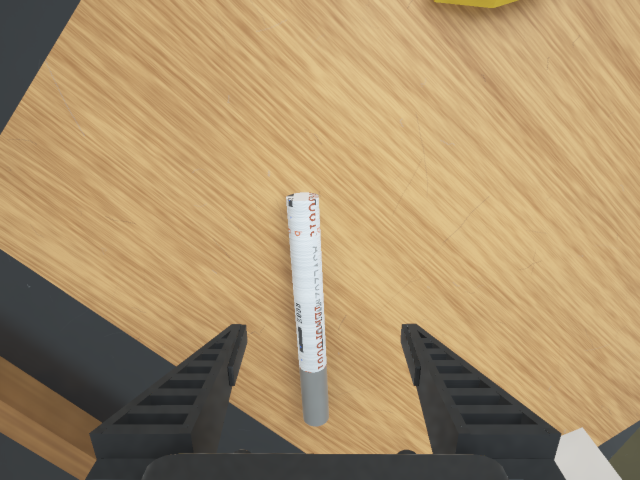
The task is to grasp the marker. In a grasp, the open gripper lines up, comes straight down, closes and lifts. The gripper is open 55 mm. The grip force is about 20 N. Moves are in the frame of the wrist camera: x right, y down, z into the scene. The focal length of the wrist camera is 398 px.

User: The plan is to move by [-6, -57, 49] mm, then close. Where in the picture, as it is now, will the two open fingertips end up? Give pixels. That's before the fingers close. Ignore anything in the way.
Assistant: [253, 190] and [367, 189]

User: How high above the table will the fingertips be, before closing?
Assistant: 10 mm

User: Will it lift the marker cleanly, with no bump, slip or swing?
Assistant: No.
